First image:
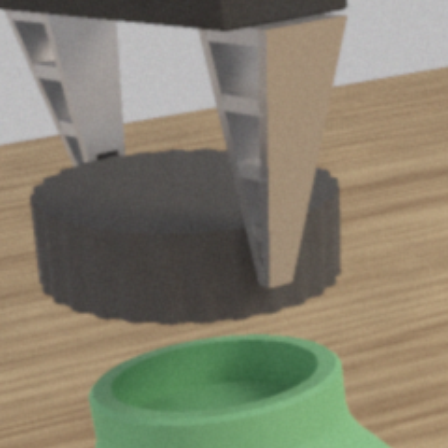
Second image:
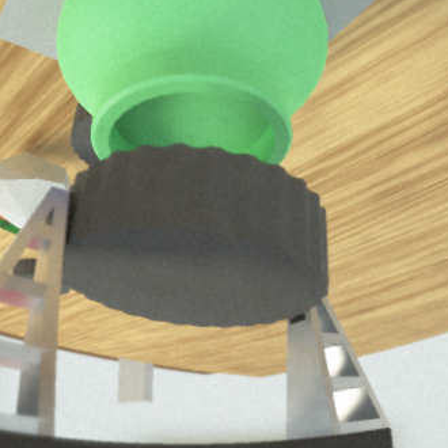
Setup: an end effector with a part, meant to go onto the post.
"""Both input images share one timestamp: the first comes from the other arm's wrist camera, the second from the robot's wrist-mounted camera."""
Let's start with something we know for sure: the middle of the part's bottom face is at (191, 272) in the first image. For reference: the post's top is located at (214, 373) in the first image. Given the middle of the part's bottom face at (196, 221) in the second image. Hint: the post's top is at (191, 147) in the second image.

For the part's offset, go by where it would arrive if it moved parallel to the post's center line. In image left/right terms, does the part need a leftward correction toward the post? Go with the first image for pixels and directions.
No
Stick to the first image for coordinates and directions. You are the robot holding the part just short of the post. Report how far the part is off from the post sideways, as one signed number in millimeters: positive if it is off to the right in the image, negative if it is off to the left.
-2 mm
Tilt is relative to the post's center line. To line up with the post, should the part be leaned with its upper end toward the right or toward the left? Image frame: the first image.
Its upper end should be leaned toward the left.
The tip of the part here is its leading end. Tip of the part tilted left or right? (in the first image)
Left
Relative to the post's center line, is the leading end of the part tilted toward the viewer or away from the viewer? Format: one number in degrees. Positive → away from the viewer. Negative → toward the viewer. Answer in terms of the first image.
4
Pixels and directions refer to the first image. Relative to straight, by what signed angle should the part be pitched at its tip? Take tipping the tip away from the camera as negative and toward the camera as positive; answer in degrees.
+4°
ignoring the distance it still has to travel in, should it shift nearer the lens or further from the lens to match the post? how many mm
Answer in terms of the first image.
further from the lens, 1 mm
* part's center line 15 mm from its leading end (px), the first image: (186, 195)
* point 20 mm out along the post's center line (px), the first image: (200, 275)
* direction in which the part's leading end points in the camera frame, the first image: [0.00, 0.87, 0.49]
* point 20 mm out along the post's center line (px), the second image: (191, 219)
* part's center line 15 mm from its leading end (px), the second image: (189, 283)
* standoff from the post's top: 21 mm
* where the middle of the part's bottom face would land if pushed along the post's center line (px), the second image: (195, 144)
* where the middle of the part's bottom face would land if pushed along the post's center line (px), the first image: (207, 375)
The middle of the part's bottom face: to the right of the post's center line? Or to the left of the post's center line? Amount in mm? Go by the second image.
right, 1 mm
